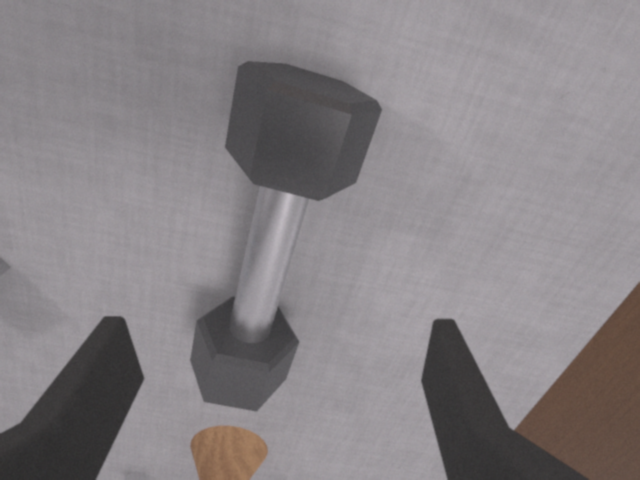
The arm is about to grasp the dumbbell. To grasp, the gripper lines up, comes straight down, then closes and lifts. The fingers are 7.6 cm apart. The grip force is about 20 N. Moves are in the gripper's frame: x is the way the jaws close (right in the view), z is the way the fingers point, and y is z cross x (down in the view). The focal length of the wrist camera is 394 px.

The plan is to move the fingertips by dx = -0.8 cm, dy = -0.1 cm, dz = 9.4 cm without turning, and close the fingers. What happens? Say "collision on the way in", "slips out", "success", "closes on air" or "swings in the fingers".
slips out
